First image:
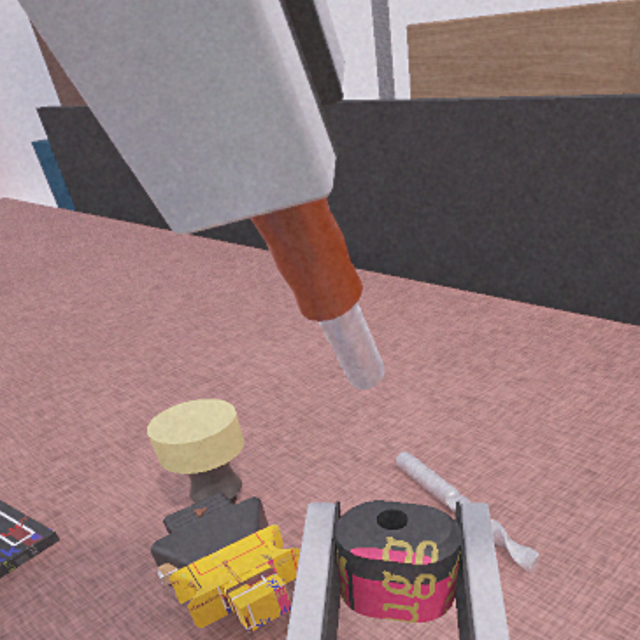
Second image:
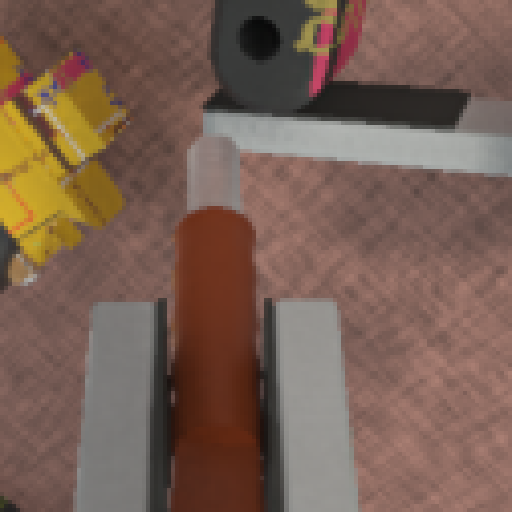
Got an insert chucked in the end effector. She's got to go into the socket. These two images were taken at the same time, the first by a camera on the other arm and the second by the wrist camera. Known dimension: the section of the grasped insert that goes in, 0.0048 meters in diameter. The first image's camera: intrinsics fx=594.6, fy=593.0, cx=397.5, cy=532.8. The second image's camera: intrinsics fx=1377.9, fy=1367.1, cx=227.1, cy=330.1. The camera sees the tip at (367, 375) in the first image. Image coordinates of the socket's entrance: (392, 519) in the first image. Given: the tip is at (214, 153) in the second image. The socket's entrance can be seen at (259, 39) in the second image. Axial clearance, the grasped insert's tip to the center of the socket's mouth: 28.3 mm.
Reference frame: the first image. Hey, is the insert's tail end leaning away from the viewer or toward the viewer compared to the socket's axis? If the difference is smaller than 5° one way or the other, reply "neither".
Toward

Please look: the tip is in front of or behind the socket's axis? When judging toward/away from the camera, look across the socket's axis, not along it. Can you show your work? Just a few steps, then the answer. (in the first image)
The first image: tip at (367, 375), socket at (392, 519)
The second image: tip at (214, 153), socket at (259, 39)
Let g be the gap along the axis, d the offset away from the first image's camera, and s the offset to the right in the first image
s ≈ -3.3 mm
In the first image it looks 18.0 mm out along the axis: 0.76 g + 0.65 d + 0.01 s = 18.0
In the second image it looks 5.8 mm across the axis (down is positive): -0.62 d - 0.78 s = 5.8
Solving: g = 28.2 mm, d = -5.2 mm
Answer: In front

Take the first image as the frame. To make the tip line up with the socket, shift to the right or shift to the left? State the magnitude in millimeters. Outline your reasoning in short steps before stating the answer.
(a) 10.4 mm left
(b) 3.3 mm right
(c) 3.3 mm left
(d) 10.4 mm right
Tip at (367, 375), socket at (392, 519)
Gap along the axis ≈ 28.3 mm
Pushed straight in, it lands at (372, 541)
Its miss has a component of 20.7 px to the left
Scale that way ≈ 6.26 px/mm
Offset = 20.7 / 6.26 = 3.3 mm
Answer: b

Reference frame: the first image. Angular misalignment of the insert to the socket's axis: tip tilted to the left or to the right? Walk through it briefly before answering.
Tip at (367, 375)
20 mm back along its center line: (302, 235)
If it were straight, that would be at (362, 194)
The difference has a component of 57.4 px to the left
At about 10.16 px/mm, that's 57.4 / 10.16 = 5.6 mm
Its tail end leans asin(5.6 / 20) = 16° that way, so its tip points to the right
Answer: Right
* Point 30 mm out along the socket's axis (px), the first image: (392, 344)
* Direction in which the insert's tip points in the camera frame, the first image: [0.27, 0.44, 0.86]
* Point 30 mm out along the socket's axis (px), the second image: (154, 121)
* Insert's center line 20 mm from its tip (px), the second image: (215, 293)
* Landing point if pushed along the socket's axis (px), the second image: (303, 70)

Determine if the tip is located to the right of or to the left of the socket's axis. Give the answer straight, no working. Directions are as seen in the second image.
Right
